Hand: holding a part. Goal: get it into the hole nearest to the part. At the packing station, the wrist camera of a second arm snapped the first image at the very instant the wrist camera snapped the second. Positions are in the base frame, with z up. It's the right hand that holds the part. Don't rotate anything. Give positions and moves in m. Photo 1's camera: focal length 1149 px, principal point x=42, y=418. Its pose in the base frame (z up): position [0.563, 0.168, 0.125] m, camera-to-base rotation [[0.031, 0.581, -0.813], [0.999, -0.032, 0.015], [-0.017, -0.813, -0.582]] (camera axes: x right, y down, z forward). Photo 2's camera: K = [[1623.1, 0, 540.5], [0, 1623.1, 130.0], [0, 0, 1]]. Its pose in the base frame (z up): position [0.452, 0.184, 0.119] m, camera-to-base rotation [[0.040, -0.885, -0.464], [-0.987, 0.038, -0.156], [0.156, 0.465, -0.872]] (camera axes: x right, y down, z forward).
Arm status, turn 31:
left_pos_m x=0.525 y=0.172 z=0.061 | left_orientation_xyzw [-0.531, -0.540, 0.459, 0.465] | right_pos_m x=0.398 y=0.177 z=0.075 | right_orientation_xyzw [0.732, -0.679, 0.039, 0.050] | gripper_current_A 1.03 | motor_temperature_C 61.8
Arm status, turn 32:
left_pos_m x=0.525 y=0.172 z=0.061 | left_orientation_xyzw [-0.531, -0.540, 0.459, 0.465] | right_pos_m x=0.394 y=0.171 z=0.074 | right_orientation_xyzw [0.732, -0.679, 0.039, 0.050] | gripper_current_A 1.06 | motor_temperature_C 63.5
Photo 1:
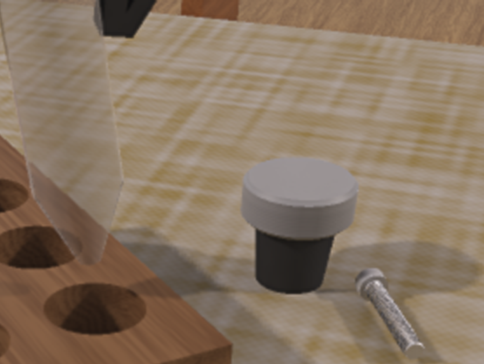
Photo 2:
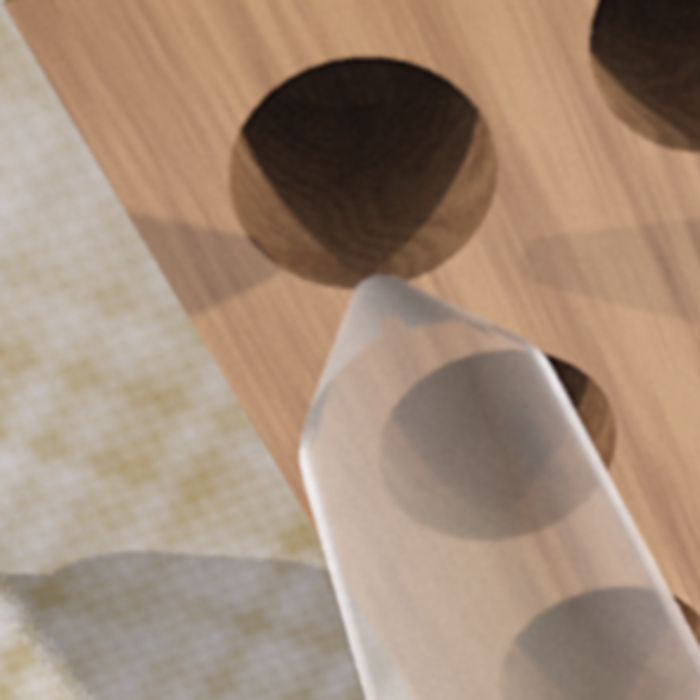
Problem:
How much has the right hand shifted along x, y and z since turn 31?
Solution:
x=-0.004 y=-0.006 z=-0.001
